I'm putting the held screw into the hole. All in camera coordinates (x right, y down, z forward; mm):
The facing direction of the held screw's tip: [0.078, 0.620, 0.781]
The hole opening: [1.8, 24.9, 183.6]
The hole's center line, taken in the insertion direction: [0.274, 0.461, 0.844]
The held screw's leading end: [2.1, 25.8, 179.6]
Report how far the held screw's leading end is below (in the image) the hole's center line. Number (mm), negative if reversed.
+3
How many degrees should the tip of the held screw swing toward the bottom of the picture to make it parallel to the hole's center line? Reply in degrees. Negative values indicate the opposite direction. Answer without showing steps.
-10
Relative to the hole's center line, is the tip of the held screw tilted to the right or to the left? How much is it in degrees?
Left, 11°
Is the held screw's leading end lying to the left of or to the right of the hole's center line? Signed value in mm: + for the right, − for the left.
+1
